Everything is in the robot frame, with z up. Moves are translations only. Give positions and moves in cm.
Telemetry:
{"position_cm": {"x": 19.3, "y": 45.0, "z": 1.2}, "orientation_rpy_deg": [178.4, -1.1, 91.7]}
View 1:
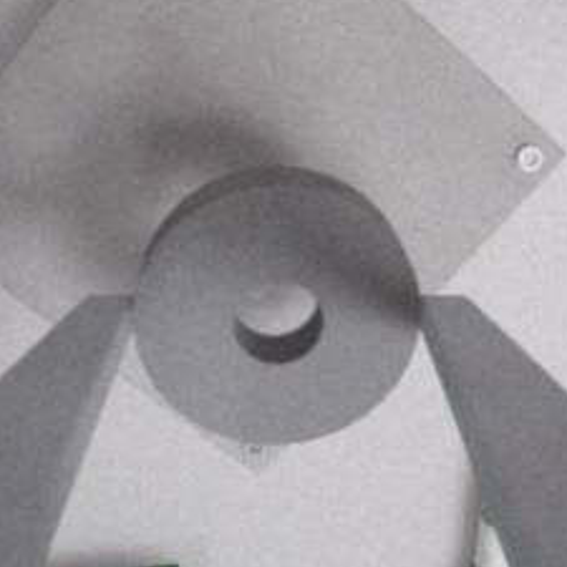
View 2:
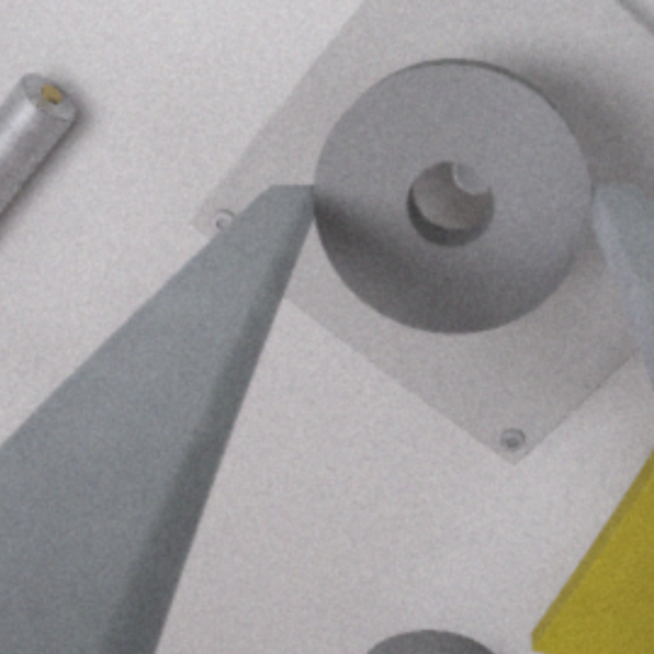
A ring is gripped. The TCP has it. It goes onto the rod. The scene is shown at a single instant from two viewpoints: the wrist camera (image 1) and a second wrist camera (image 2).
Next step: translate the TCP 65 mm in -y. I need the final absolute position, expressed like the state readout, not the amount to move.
{"x": 19.3, "y": 38.5, "z": 1.2}
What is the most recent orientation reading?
[178.4, -1.1, 91.7]
